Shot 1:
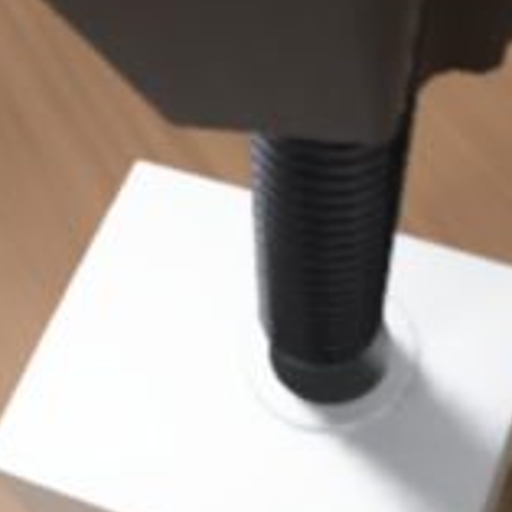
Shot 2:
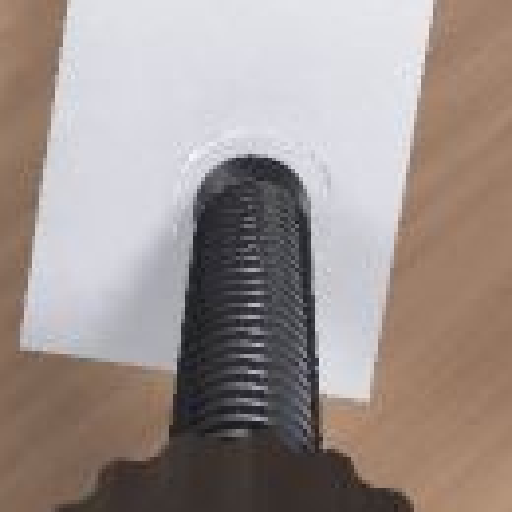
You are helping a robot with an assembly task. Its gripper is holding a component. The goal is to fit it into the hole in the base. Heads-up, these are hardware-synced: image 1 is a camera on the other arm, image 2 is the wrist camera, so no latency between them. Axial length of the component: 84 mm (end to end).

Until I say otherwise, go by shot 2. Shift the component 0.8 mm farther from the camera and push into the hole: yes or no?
No. Swing the component's rear end 4 deg closer to the camera, pivoting on its tip. Then make that move, and guide it straight in.
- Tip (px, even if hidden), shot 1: (320, 315)
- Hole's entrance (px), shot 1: (330, 348)
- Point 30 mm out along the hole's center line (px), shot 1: (317, 226)
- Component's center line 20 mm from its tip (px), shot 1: (324, 235)
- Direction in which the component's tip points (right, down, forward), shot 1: [-0.07, 0.41, 0.91]
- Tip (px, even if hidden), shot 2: (252, 232)
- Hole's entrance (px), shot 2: (252, 212)
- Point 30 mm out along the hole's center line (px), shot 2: (251, 311)
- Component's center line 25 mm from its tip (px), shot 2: (248, 335)
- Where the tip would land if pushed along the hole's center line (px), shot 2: (252, 206)
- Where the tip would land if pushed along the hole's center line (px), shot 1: (324, 346)
